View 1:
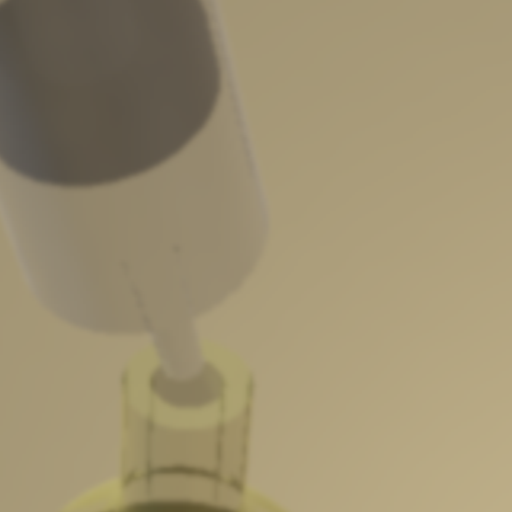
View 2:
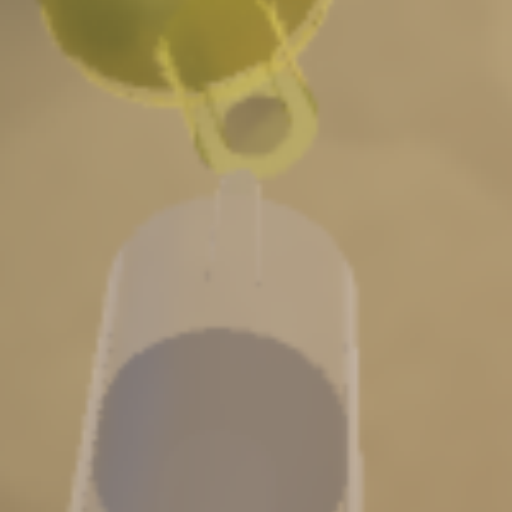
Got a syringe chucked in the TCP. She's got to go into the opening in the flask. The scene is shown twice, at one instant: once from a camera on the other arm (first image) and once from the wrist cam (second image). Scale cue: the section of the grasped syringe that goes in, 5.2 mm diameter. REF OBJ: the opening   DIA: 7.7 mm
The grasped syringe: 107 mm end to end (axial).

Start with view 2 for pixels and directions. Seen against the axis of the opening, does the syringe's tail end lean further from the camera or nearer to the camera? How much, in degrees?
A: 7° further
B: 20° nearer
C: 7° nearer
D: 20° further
C
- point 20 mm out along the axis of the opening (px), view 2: (303, 234)
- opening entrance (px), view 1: (187, 382)
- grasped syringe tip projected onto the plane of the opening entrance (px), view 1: (181, 410)
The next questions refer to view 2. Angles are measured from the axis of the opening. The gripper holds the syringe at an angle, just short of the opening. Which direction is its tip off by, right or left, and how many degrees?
Right, 13 degrees
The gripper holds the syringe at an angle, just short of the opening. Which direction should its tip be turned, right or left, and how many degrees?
Left, 13 degrees
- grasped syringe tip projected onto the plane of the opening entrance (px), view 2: (225, 150)
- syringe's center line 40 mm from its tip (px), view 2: (221, 436)
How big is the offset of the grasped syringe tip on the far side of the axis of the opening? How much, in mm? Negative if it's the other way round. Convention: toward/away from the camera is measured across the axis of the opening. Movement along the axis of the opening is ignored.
1
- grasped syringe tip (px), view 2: (239, 186)
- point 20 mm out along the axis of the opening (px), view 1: (194, 236)
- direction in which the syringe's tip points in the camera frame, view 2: [0.00, -0.50, 0.87]
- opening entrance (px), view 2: (256, 126)
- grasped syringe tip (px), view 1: (183, 363)
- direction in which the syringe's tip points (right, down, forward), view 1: [0.27, 0.62, 0.74]
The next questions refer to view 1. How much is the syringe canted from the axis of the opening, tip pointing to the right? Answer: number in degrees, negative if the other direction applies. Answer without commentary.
12
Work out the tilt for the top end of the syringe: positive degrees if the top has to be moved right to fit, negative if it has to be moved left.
+12°
